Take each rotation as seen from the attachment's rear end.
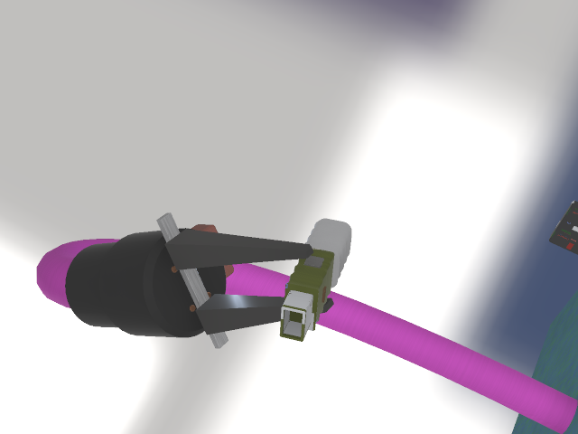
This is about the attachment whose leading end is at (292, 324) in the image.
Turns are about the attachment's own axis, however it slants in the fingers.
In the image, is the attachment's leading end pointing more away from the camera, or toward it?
Toward

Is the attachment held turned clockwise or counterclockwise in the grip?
Counterclockwise

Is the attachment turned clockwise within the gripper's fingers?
No
